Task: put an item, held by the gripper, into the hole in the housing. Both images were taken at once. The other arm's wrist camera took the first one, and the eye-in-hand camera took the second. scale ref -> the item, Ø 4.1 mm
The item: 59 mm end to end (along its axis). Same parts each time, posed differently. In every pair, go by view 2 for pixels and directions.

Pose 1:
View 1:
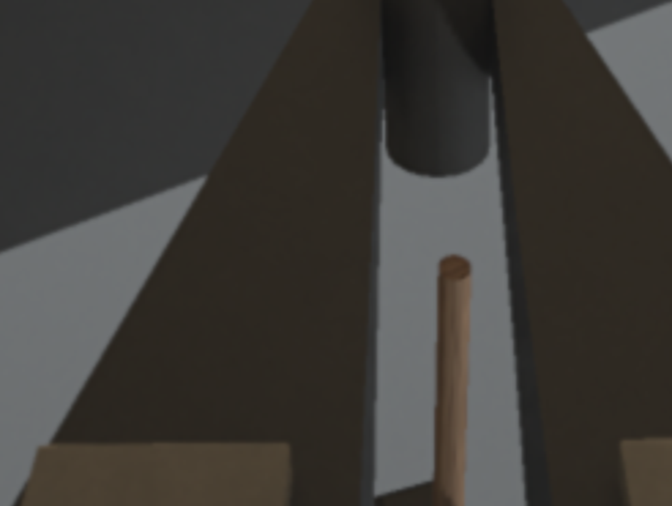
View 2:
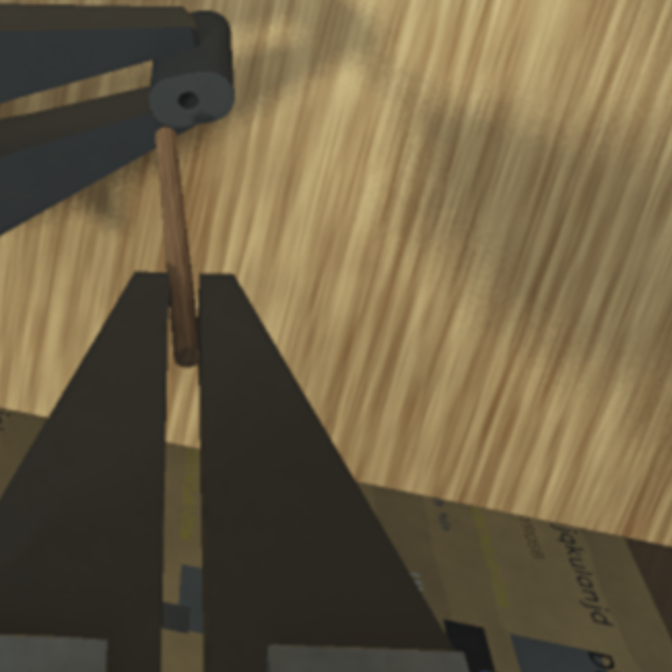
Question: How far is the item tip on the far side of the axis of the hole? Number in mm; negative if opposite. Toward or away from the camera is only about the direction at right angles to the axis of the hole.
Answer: -0.9
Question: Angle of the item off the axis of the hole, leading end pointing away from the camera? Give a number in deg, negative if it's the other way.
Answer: 0
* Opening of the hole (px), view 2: (188, 101)

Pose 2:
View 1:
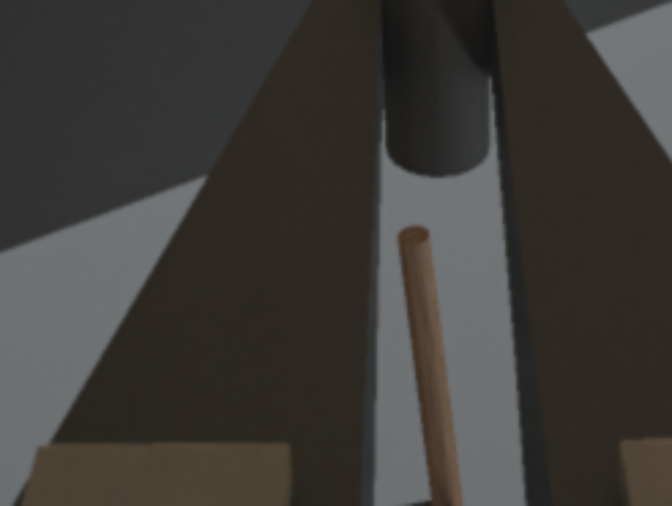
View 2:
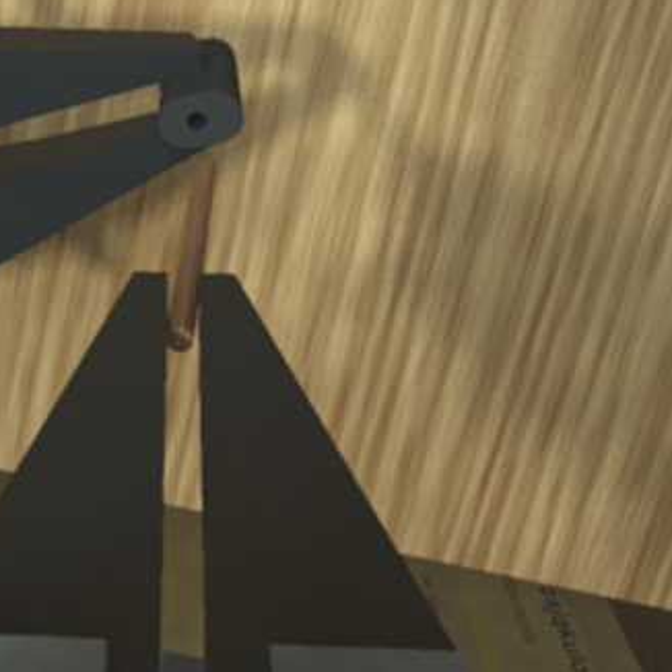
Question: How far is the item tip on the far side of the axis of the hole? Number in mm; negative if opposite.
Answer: 2.9
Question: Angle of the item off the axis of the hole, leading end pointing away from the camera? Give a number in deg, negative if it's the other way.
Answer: 5
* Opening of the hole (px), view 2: (197, 121)

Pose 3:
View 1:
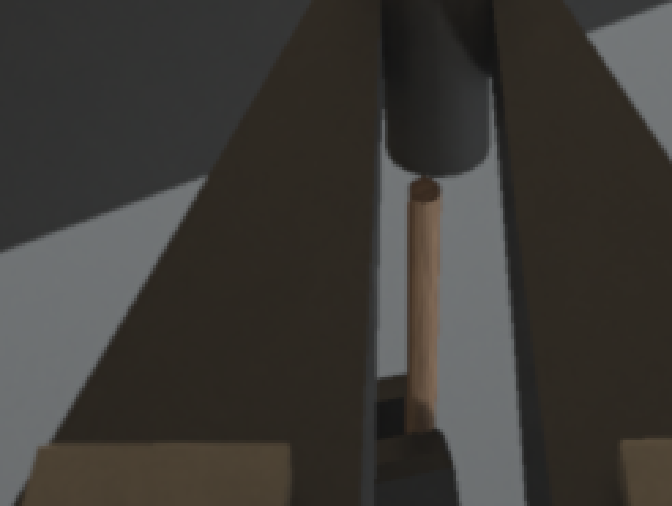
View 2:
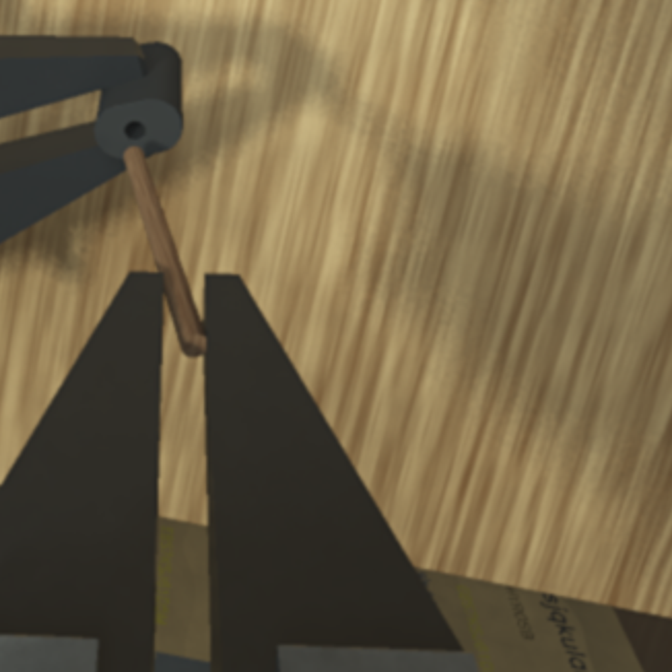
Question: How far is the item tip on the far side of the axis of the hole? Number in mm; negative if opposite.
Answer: 1.6
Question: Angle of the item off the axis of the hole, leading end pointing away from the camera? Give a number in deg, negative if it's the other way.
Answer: 2
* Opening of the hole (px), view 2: (135, 130)

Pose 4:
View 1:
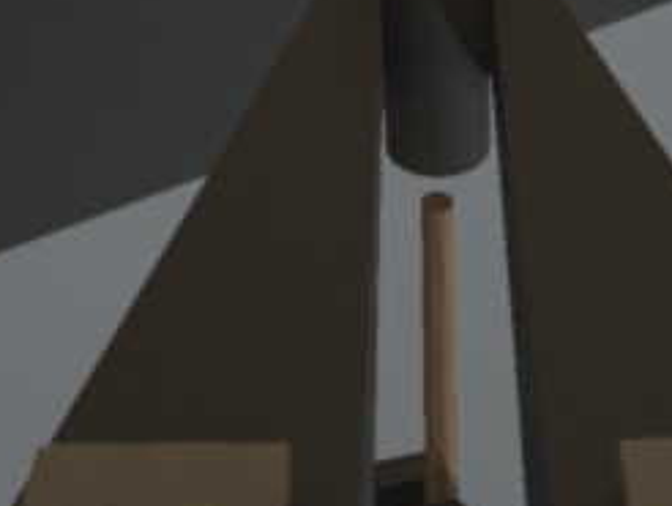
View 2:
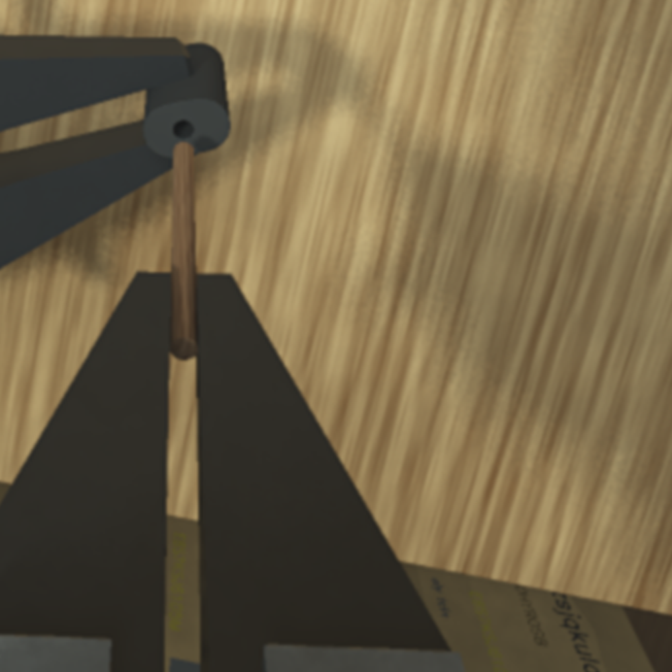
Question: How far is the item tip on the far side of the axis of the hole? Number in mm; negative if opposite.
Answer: 0.0
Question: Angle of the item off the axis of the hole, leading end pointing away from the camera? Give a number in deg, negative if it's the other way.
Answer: 0
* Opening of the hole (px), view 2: (183, 129)
